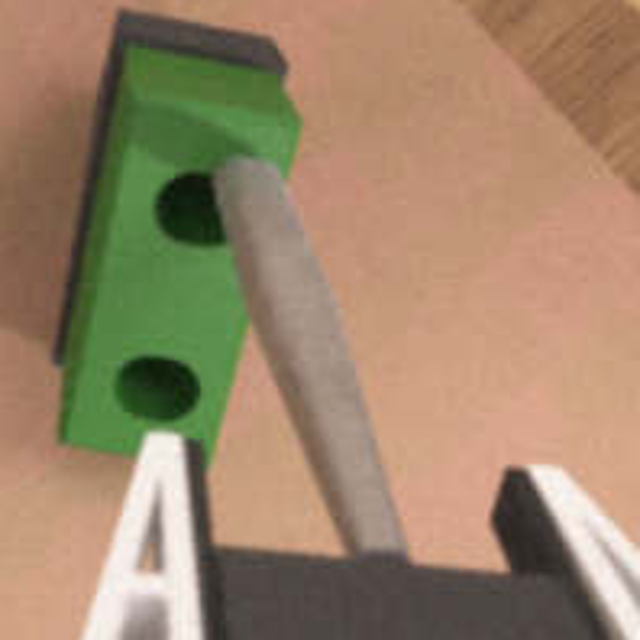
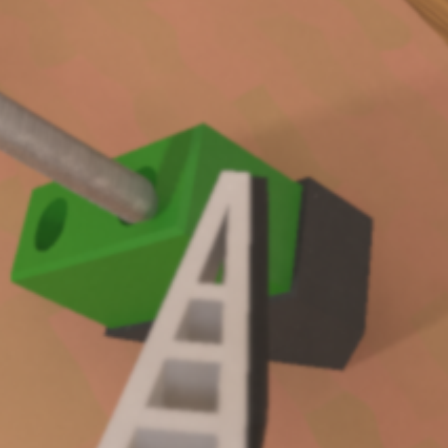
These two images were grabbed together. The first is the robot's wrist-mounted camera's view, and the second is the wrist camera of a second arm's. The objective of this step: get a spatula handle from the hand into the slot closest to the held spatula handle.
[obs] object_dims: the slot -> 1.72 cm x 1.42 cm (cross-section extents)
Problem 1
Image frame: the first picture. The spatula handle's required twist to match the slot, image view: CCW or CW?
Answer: CW
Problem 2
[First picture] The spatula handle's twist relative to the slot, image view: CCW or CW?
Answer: CCW
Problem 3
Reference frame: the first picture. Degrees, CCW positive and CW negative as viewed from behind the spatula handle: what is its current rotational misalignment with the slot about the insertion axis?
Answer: 6°
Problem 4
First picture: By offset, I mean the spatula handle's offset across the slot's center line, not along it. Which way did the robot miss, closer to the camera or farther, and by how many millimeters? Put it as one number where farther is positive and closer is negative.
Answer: -4 mm
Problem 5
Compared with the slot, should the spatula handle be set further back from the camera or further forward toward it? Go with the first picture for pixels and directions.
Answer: Further back
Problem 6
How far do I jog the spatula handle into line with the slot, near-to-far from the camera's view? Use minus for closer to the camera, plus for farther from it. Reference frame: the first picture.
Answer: +4 mm
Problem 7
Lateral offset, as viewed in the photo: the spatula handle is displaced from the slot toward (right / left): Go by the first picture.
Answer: Right
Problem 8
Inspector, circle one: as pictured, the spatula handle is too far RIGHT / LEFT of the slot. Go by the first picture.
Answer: Right
